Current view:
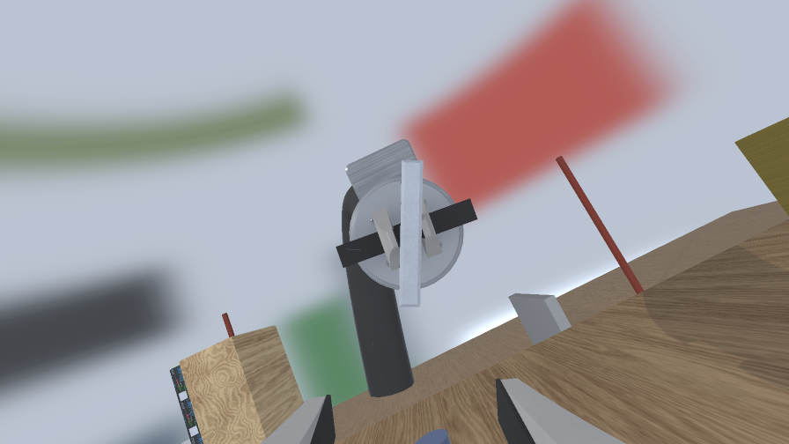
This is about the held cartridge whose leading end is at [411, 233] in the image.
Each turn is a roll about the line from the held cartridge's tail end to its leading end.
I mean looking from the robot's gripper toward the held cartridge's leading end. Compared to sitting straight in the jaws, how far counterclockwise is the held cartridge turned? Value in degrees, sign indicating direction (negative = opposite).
21

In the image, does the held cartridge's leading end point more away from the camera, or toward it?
Toward

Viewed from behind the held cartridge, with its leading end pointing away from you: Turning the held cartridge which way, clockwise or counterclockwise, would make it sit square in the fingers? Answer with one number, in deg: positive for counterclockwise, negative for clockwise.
-21

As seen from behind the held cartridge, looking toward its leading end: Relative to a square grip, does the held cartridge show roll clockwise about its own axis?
No

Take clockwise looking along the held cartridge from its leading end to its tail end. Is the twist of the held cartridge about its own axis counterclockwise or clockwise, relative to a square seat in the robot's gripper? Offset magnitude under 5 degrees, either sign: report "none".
Clockwise
